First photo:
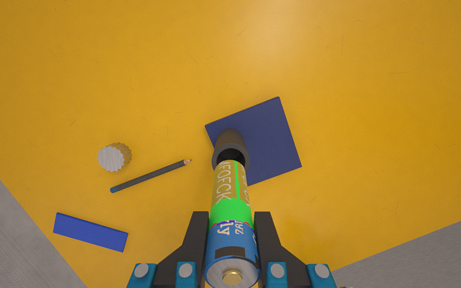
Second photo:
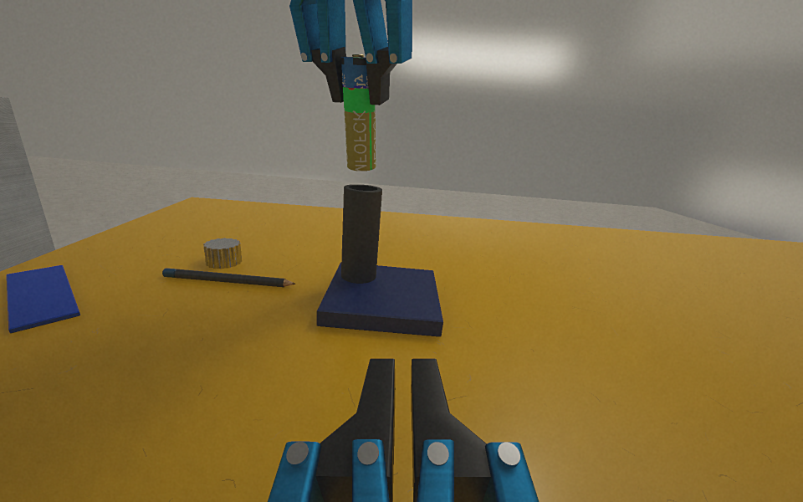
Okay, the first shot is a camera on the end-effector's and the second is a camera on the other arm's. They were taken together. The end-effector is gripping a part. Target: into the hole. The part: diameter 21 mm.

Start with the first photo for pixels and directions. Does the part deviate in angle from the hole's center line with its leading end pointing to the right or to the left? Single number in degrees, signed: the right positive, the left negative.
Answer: -1
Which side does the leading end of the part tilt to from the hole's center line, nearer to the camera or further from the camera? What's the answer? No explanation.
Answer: Nearer
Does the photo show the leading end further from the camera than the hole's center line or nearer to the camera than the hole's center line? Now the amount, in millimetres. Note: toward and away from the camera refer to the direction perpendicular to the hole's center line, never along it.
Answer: Further, 2.7 mm
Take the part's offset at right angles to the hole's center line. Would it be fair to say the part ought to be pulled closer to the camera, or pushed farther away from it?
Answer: pulled
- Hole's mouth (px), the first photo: (230, 162)
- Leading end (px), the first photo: (229, 173)
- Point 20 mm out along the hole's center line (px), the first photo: (231, 171)
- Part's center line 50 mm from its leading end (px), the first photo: (231, 232)
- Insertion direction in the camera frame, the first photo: [0.00, -0.23, 0.97]
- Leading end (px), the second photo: (361, 167)
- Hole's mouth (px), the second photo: (363, 187)
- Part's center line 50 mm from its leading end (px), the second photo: (359, 92)
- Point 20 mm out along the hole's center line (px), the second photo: (364, 160)
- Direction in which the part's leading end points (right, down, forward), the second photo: [-0.03, 0.85, 0.52]
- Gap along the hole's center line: 15.5 mm
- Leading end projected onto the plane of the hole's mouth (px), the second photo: (360, 188)
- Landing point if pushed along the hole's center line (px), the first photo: (229, 165)
